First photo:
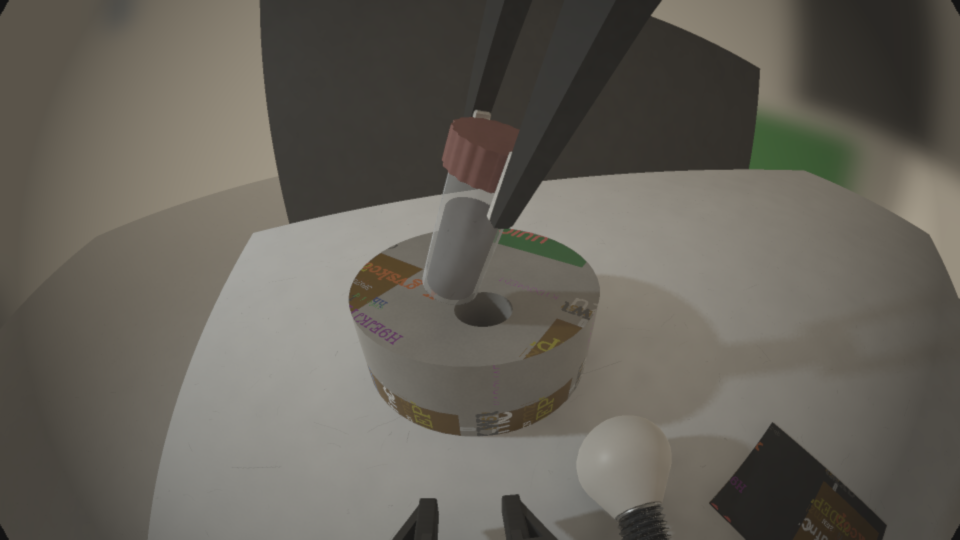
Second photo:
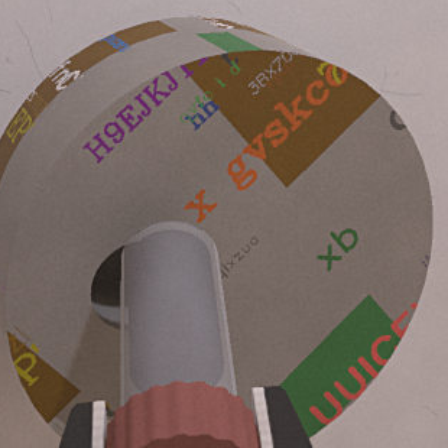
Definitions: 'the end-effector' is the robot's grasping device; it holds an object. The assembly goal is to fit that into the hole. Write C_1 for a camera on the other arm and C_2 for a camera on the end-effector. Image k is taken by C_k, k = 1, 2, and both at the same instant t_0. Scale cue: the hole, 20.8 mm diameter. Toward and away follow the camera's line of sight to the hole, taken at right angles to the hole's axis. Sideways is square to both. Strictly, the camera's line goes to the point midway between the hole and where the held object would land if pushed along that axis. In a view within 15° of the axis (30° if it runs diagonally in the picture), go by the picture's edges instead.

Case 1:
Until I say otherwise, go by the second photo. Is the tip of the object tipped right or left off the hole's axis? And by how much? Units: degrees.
Right, 21.6°
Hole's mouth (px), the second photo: (138, 286)
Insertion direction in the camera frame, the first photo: [0.03, 0.87, 0.50]
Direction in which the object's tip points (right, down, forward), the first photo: [-0.27, 0.70, 0.66]
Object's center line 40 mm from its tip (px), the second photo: (179, 412)
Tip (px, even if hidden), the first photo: (450, 284)
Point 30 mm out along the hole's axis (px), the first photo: (481, 229)
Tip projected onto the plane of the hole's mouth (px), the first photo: (452, 307)
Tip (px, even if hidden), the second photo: (169, 256)
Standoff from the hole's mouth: 9.5 mm
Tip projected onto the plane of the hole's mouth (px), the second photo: (154, 237)
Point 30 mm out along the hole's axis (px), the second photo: (187, 357)
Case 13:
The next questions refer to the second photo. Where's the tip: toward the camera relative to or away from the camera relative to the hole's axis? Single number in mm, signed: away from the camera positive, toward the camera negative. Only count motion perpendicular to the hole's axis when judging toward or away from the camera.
-7.0
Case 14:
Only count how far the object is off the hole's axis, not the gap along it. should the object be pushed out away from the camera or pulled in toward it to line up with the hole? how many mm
pushed out away from the camera, 7.0 mm
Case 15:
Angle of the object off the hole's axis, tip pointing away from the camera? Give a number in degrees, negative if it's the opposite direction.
-3.0
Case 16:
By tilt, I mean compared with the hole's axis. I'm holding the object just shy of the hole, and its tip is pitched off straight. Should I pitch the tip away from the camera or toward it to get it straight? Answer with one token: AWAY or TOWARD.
AWAY
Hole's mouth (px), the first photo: (483, 308)
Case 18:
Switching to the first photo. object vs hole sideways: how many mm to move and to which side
11.1 mm, right
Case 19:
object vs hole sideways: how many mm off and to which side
11.1 mm, left
